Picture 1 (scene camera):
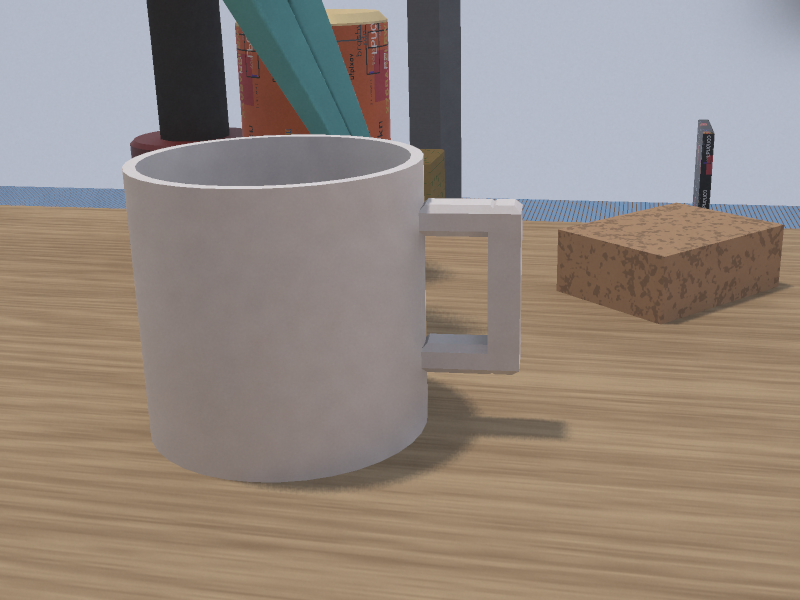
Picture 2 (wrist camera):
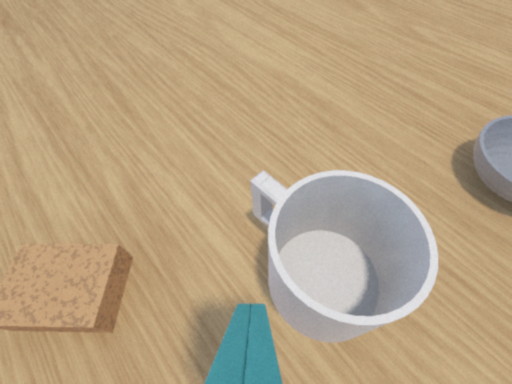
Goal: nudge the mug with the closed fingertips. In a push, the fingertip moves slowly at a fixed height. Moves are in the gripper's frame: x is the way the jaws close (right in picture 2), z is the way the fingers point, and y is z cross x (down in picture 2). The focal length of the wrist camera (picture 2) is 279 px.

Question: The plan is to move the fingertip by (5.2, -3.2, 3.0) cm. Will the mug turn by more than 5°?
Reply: No.
